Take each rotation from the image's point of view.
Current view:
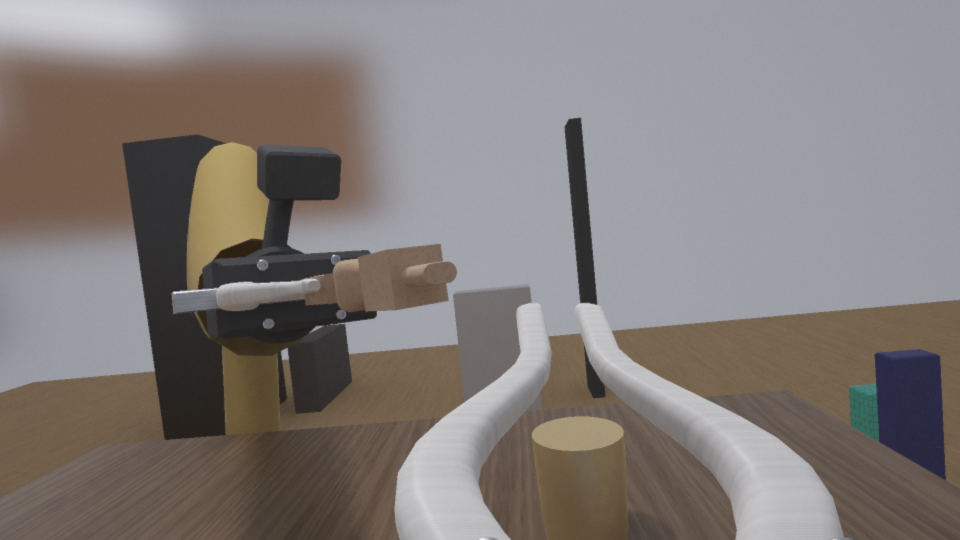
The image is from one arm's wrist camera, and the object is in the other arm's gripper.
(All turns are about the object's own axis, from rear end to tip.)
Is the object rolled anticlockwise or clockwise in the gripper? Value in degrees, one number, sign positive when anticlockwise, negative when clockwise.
2
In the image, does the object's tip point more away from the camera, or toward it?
Toward
